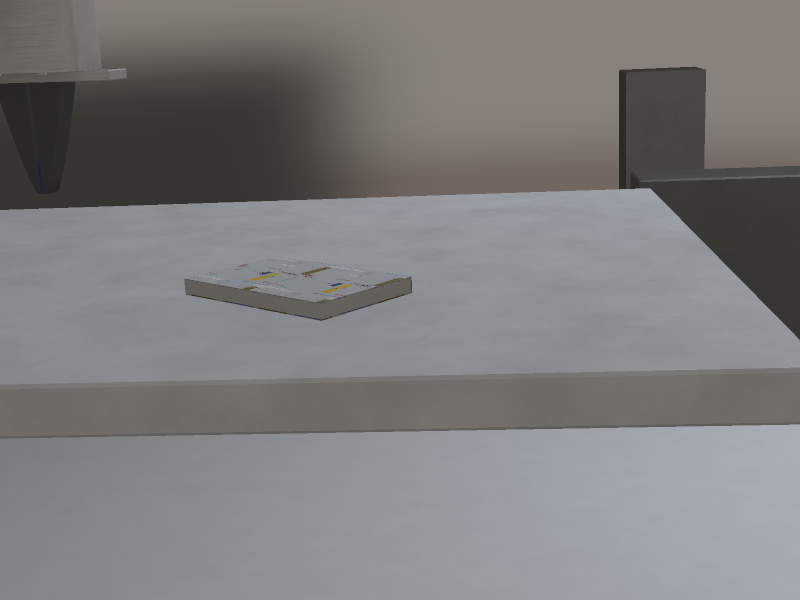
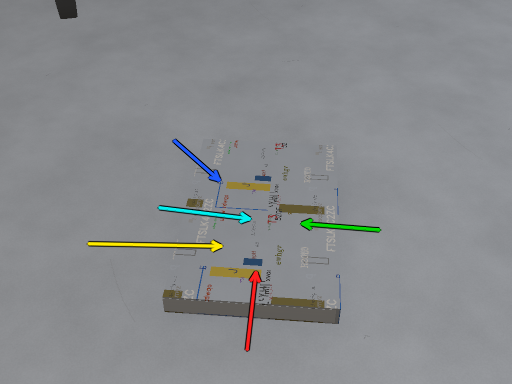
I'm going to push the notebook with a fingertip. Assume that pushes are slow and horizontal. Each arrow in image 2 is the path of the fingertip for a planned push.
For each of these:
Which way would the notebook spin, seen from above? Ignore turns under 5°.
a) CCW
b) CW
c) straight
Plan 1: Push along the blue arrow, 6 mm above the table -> b
